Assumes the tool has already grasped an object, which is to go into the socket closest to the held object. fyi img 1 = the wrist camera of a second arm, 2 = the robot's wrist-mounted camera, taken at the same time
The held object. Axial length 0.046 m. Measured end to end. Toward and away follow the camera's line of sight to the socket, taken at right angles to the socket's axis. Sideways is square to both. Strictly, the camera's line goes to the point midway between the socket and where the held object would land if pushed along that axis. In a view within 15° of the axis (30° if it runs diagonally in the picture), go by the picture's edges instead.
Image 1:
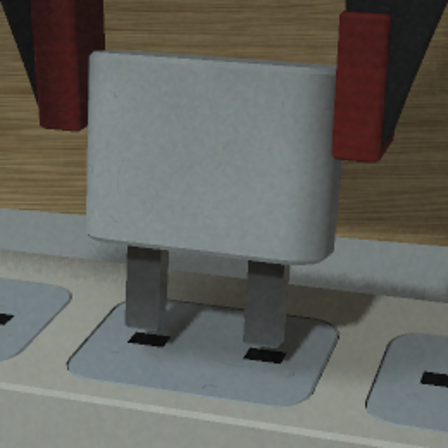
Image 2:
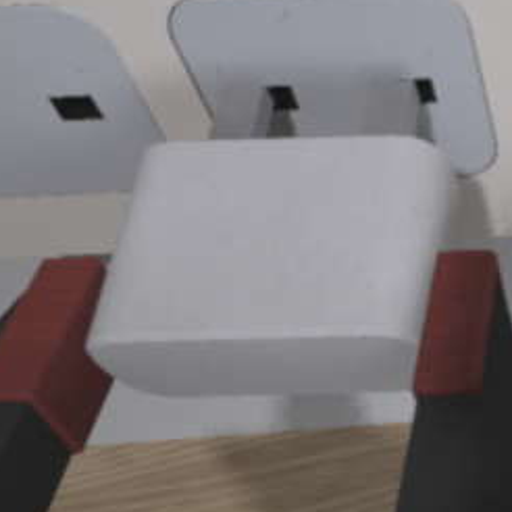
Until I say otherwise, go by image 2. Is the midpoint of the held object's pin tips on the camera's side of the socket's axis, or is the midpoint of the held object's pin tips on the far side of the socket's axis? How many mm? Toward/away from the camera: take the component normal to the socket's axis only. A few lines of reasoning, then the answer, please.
Image 2: tip at (321, 89), socket at (342, 95)
Image 1: tip at (203, 335), socket at (206, 347)
Let g be the gap along the axis, d the offset away from image 2's camera, and s the offset to the right in image 2
s ≈ -3.1 mm
In image 2 it looks 0.3 mm out along the axis: 0.64 g + 0.77 d + 0.01 s = 0.3
In image 1 it looks 2.1 mm out along the axis: 0.89 g + 0.3 d + 0.34 s = 2.1
Solving: g = 4.7 mm, d = -3.5 mm
Answer: camera's side, 3.5 mm

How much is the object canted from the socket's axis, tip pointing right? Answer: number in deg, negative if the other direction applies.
-6

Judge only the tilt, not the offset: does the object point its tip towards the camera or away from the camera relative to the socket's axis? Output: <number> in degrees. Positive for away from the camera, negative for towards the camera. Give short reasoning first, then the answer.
Tip at (321, 89)
30 mm back along its center line: (290, 259)
If it were straight, that would be at (271, 230)
The difference has a component of 25.4 px away from the camera
At about 5.02 px/mm, that's 25.4 / 5.02 = 5.1 mm
Its rear end leans asin(5.1 / 30) = 10° that way, so its tip points towards the camera
Answer: -10

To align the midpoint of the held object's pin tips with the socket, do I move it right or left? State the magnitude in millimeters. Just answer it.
right, 3.1 mm

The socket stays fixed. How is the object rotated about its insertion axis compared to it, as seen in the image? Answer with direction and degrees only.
clockwise 2 degrees
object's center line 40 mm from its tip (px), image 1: (216, 99)
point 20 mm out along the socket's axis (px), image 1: (206, 243)
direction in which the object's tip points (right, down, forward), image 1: [-0.06, 0.93, 0.36]
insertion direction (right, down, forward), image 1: [0.00, 0.84, 0.54]
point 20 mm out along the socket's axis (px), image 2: (314, 180)
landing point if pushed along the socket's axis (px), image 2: (328, 70)
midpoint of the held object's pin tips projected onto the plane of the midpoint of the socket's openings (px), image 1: (203, 359)

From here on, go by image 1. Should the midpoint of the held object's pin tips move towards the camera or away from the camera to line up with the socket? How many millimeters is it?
away, 4.6 mm
